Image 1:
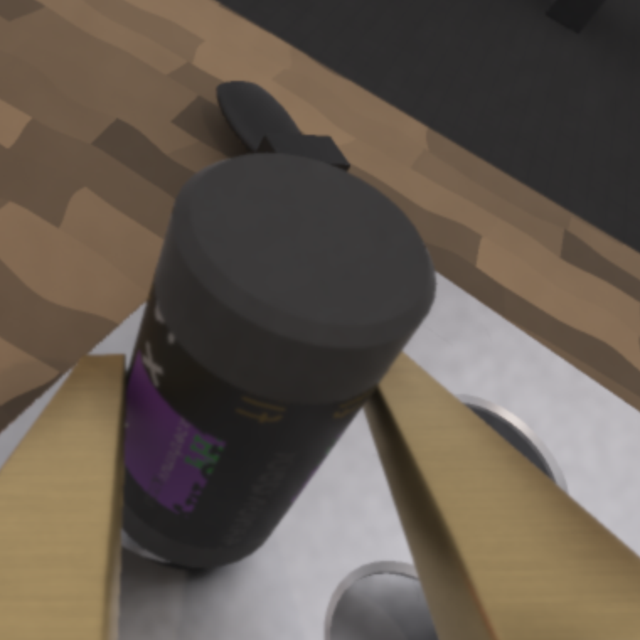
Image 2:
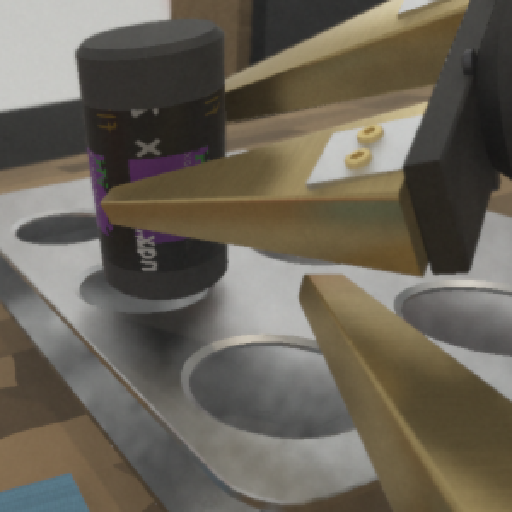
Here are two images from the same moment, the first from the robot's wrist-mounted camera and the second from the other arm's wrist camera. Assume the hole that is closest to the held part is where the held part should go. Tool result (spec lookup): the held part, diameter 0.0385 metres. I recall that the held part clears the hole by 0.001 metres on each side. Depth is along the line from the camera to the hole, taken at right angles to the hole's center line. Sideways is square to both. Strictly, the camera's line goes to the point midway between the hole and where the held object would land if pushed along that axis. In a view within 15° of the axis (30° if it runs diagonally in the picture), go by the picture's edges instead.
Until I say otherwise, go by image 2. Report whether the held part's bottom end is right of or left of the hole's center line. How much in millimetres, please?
Right, 7.0 mm

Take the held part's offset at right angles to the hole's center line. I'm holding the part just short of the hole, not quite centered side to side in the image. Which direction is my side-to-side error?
Rightward.

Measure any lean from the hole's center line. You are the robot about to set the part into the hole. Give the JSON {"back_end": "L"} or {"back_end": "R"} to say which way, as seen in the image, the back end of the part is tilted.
{"back_end": "L"}

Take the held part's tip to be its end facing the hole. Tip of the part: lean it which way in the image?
Left

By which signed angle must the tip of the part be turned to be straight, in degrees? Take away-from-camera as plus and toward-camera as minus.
-6.2°

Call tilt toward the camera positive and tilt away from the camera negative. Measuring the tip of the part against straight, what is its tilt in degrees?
-6.2°

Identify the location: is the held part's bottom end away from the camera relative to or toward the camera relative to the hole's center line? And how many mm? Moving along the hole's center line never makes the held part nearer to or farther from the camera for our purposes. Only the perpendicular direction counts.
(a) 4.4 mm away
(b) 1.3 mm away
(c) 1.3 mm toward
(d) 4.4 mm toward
b

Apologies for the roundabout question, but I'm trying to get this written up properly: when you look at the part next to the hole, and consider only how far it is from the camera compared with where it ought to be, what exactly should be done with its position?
Move it closer to the camera
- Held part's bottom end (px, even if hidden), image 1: [190, 485]
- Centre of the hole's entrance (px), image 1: [166, 466]
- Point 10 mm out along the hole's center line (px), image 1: [182, 441]
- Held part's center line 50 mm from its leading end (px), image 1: [264, 329]
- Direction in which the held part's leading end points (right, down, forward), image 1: [-0.20, 0.60, 0.78]
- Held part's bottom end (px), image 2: [165, 271]
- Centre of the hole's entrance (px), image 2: [143, 281]
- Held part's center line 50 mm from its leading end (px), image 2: [153, 112]
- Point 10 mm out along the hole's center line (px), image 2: [142, 252]
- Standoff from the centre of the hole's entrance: 2.7 mm
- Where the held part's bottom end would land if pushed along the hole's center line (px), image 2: [165, 279]
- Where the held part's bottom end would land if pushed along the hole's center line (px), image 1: [186, 492]
